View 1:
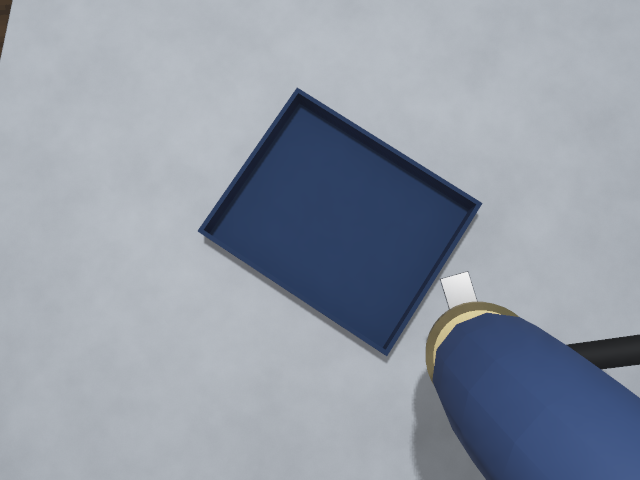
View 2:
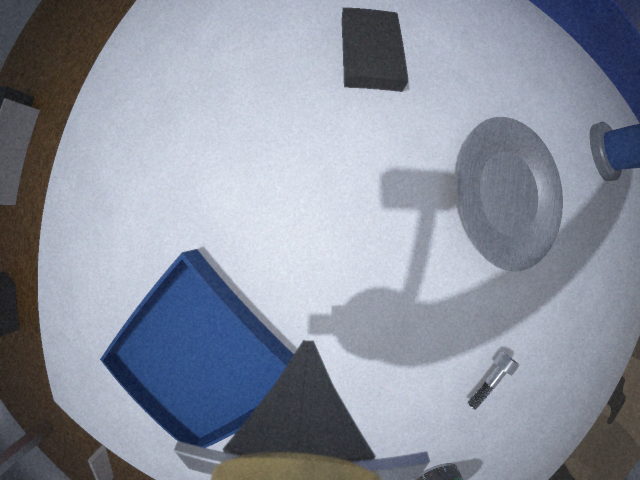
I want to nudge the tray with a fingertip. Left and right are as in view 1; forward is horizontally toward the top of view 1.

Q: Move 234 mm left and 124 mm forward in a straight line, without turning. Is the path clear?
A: Yes.
